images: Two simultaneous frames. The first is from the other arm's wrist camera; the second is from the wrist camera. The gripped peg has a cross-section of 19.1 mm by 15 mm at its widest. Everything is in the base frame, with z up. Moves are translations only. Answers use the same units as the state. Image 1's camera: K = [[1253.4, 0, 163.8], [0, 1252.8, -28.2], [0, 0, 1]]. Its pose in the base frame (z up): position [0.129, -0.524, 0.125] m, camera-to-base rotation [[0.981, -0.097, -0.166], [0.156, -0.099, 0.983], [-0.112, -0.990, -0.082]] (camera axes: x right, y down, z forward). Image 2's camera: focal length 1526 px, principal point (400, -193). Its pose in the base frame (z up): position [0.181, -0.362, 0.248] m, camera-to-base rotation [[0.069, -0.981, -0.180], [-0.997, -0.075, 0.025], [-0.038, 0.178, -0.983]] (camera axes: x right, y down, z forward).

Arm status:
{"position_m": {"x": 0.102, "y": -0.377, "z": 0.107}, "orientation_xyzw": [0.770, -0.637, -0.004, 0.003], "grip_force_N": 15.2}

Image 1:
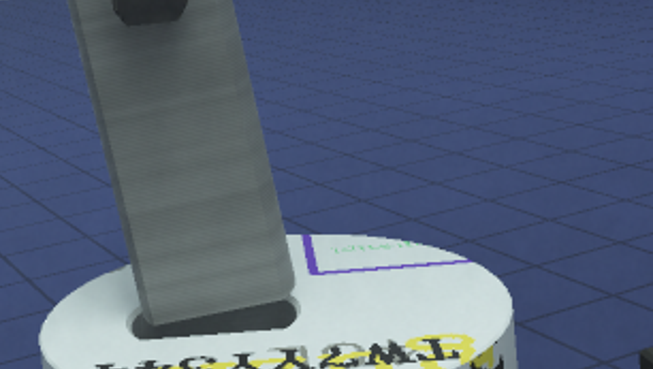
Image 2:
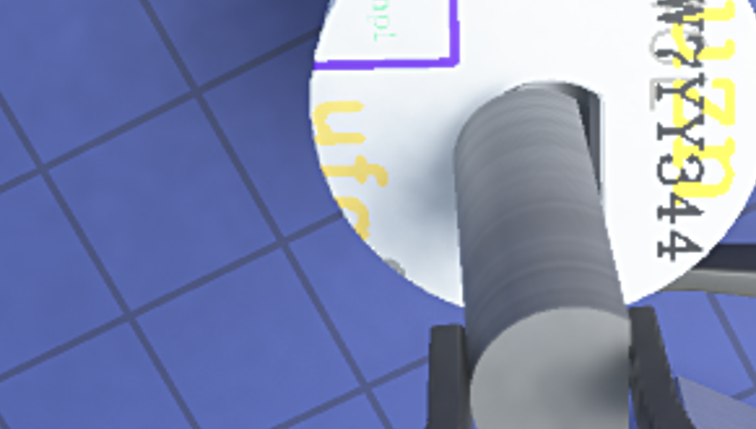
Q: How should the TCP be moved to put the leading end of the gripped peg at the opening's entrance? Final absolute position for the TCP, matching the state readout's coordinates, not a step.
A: {"x": 0.101, "y": -0.380, "z": 0.106}
